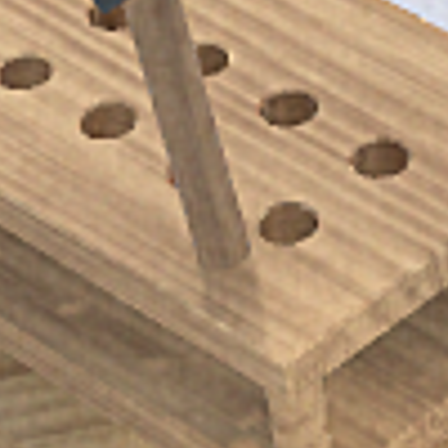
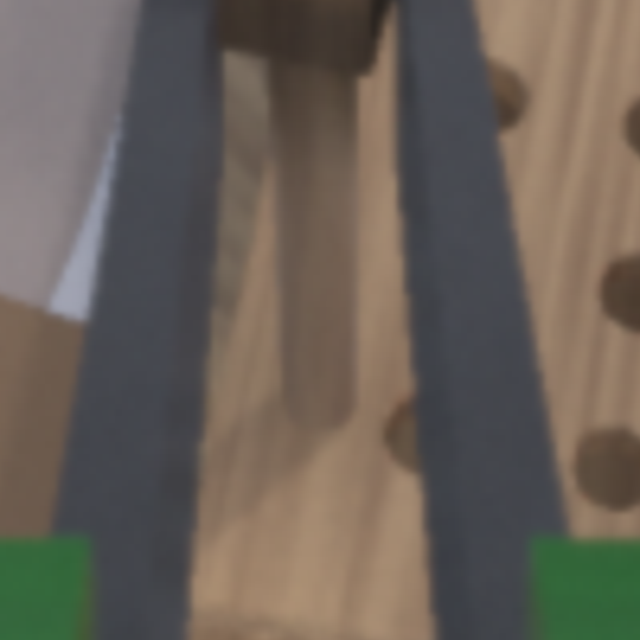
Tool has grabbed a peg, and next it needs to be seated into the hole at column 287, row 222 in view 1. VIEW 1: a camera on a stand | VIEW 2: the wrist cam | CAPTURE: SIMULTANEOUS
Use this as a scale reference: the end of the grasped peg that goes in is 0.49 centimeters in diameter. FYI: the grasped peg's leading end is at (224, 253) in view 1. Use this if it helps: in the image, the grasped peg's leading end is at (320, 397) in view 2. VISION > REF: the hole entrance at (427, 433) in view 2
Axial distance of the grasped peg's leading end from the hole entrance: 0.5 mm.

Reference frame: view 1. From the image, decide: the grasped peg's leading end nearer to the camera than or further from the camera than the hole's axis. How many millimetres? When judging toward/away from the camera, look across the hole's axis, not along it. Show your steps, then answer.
View 1: lower end at (224, 253), hole at (287, 222)
View 2: lower end at (320, 397), hole at (427, 433)
Let g be the gap along the axis, d the offset away from view 1's camera, and s the offset to the right in view 1
s ≈ -6.0 mm
In view 1 it looks -2.1 mm out along the axis: 0.78 g + 0.63 d + 0.01 s = -2.1
In view 2 it looks -7.0 mm across the axis (right is positive): 0.68 d + 0.73 s = -7.0
Solving: g = 0.5 mm, d = -3.9 mm
Answer: nearer, 3.9 mm
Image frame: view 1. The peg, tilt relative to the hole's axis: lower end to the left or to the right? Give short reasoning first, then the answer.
Lower end at (224, 253)
20 mm back along its center line: (171, 71)
If it were straight, that would be at (201, 77)
The difference has a component of 28.5 px to the left
At about 11.44 px/mm, that's 28.5 / 11.44 = 2.5 mm
Its back end leans asin(2.5 / 20) = 7° that way, so its lower end points to the right
Answer: right
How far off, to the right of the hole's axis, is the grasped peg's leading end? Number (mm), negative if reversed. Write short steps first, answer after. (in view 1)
Lower end at (224, 253), hole at (287, 222)
Gap along the axis ≈ 0.5 mm
Pushed straight in, it lands at (225, 257)
Its miss has a component of 66.5 px to the left
Scale that way ≈ 11.06 px/mm
Offset = 66.5 / 11.06 = 6.0 mm
Answer: -6.0
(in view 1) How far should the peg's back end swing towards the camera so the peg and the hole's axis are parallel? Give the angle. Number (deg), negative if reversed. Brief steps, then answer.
If it were straight, the peg would be seen about 51° from end-on
It's seen about 56° from end-on
Its back end leans 56 - 51 = 5° further from the camera, so its lower end points nearer to the camera
Answer: 5
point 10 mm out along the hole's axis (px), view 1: (277, 136)
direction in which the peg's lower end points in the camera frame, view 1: [0.23, 0.83, 0.50]
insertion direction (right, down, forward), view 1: [0.11, 0.81, 0.58]
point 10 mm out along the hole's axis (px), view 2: (433, 377)
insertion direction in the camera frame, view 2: [0.01, 0.50, 0.87]
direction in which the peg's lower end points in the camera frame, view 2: [0.02, 0.62, 0.78]
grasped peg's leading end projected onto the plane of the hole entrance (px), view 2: (320, 400)
